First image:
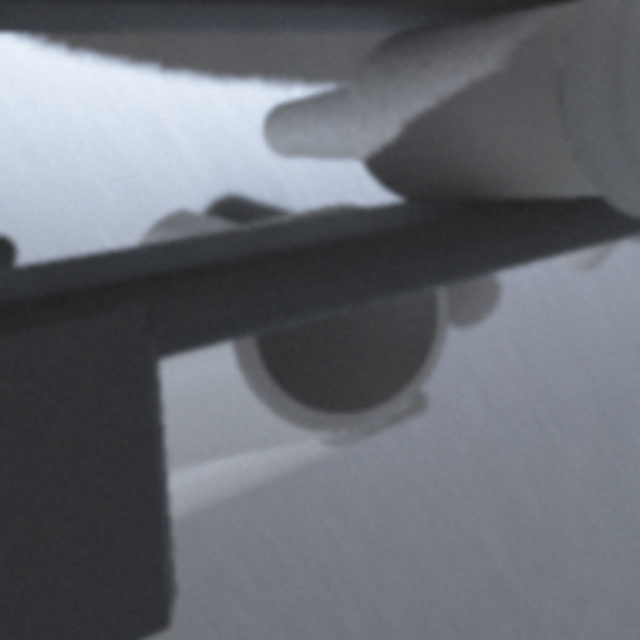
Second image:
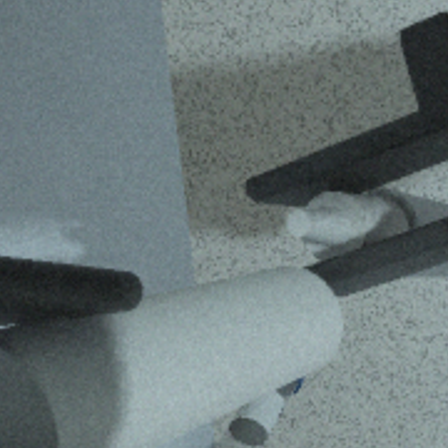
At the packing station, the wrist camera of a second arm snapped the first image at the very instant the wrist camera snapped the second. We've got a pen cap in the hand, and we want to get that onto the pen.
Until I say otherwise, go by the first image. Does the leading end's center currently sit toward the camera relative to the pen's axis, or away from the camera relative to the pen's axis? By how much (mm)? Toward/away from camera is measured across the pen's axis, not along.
Away, 6.0 mm
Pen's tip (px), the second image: (298, 223)
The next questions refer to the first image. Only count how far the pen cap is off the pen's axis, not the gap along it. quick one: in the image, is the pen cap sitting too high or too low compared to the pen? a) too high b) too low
b
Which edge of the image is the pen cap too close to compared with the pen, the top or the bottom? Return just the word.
bottom
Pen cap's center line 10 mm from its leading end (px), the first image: (244, 339)
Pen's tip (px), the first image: (290, 129)
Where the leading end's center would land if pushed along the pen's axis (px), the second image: (297, 319)
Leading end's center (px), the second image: (293, 320)
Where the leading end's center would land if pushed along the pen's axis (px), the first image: (368, 313)
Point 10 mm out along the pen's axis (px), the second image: (261, 218)
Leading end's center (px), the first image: (353, 314)
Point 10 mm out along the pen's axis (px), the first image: (166, 142)
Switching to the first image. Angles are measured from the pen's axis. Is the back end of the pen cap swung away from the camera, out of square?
Yes
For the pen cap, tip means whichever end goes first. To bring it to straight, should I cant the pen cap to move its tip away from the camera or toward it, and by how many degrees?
Tip away from the camera, 3°
